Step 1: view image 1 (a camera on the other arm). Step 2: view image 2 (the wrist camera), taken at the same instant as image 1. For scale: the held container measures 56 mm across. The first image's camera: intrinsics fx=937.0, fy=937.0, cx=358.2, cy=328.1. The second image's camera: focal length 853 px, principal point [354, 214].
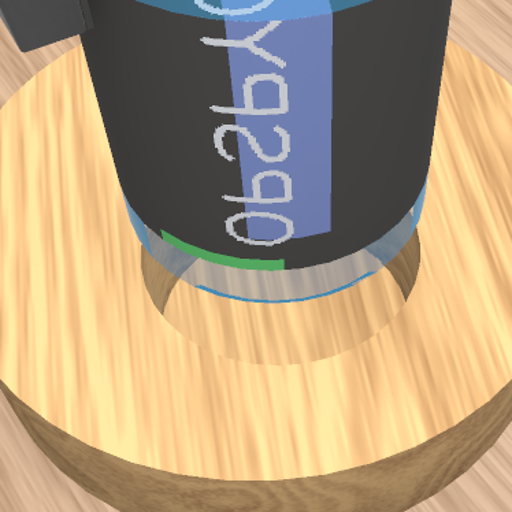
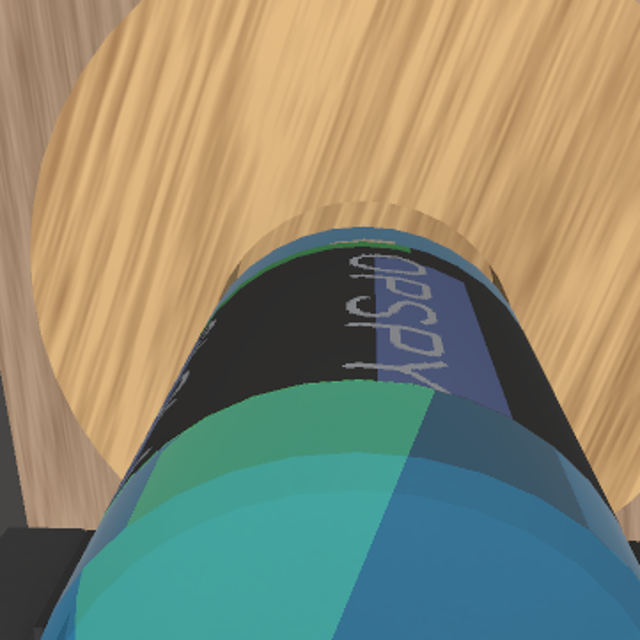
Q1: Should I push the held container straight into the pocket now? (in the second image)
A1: Yes. It's lined up and straight, so push it straight in.
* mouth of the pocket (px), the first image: [281, 245]
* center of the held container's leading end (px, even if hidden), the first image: [277, 187]
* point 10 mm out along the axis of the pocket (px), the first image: [279, 214]
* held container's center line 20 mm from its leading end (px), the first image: [272, 109]
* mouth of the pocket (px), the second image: [363, 349]
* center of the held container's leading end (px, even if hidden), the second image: [363, 385]
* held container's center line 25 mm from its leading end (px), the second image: [361, 460]
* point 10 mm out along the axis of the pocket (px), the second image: [363, 371]
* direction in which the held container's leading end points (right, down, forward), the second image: [0.02, -0.22, 0.97]
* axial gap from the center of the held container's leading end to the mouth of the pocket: 1.72 cm
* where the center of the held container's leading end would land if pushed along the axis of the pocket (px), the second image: [363, 347]
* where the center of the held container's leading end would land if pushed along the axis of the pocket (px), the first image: [280, 244]
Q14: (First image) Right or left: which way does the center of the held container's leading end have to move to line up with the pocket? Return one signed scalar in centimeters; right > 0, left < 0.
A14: 0.02
